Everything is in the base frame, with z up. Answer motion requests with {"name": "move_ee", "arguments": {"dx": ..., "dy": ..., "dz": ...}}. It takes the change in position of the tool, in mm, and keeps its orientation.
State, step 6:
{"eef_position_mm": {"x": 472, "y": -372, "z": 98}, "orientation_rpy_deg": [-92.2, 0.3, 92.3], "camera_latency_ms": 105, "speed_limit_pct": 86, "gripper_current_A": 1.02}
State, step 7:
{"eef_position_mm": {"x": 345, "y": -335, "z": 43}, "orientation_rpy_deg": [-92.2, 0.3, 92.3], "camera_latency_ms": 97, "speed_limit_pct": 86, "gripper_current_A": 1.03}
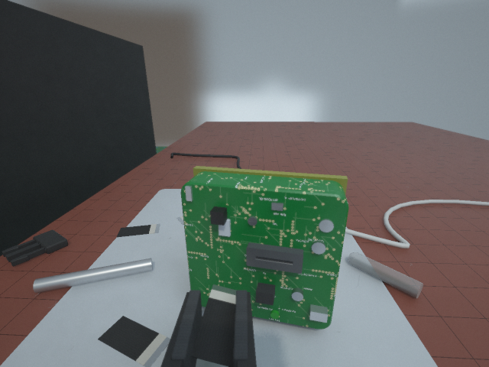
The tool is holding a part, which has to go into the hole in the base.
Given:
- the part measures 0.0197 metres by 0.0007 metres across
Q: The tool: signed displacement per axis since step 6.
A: {"x": -127, "y": 37, "z": -55}

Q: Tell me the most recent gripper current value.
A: 1.03 A
